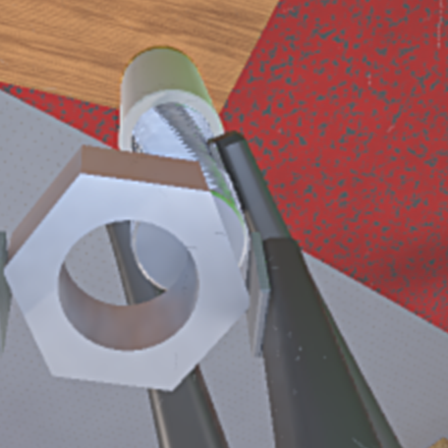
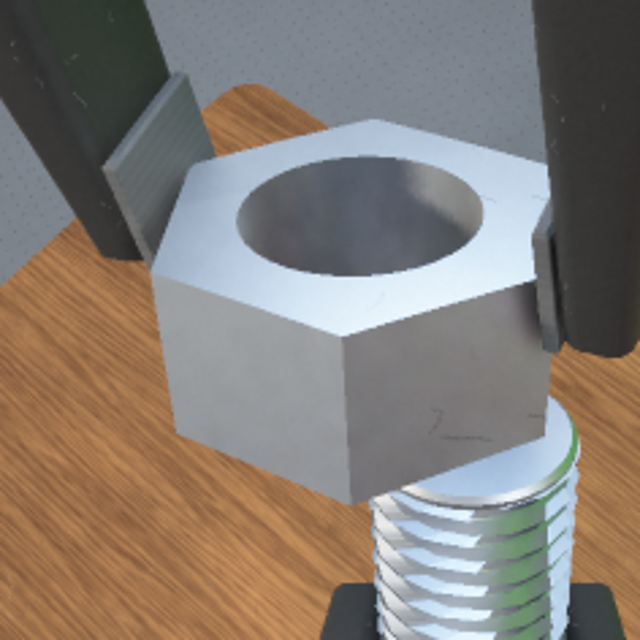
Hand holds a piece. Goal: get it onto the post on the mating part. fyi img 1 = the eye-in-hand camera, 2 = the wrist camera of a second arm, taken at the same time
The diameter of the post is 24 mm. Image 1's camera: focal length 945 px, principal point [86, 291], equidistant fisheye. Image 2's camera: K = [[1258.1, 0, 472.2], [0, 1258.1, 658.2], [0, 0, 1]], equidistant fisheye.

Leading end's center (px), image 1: [125, 247]
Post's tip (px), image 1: [190, 242]
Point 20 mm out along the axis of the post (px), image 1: [196, 280]
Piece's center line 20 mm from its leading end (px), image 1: [128, 286]
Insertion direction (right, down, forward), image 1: [0.04, -0.38, 0.92]
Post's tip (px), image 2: [472, 431]
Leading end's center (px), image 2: [365, 372]
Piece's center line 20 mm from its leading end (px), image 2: [360, 214]
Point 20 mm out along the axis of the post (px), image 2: [472, 274]
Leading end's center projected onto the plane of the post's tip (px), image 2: [367, 402]
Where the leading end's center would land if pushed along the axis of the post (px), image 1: [125, 239]
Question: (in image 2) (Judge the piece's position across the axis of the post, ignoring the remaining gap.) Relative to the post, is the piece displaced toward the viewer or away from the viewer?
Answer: Away from the viewer
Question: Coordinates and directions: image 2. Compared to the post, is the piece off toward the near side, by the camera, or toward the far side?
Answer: Toward the far side, 5.9 mm.
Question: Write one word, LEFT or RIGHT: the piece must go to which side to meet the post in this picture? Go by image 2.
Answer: RIGHT
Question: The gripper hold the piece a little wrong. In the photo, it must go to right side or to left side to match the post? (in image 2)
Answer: Right side
